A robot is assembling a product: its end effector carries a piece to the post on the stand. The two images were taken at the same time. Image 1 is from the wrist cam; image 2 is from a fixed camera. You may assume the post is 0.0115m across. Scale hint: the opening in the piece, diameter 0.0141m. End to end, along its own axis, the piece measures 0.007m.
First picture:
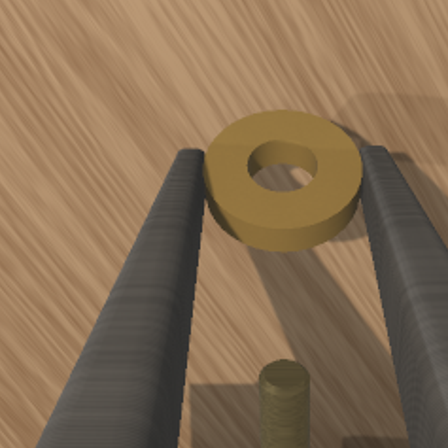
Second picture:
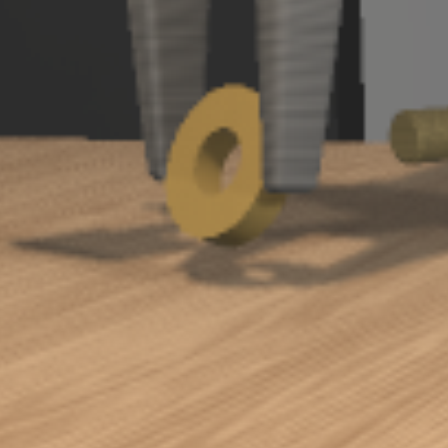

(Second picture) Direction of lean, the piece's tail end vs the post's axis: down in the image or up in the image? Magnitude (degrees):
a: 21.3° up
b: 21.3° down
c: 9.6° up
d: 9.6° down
a
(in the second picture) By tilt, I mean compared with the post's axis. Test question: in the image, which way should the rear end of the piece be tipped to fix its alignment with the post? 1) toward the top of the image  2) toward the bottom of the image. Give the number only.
2
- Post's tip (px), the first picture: (284, 373)
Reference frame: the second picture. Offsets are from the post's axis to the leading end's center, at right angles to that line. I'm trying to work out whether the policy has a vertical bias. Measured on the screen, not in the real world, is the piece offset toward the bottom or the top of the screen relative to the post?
Bottom
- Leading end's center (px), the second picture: (244, 172)
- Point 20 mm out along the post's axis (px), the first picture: (284, 299)
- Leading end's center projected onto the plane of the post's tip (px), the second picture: (404, 156)
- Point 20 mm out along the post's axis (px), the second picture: (333, 144)
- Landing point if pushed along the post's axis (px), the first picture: (283, 361)
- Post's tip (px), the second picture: (403, 137)
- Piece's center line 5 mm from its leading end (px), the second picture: (226, 165)
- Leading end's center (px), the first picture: (282, 189)
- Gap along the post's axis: 44.4 mm
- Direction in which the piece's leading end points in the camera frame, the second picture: [0.65, 0.12, 0.75]
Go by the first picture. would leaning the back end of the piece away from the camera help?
yes
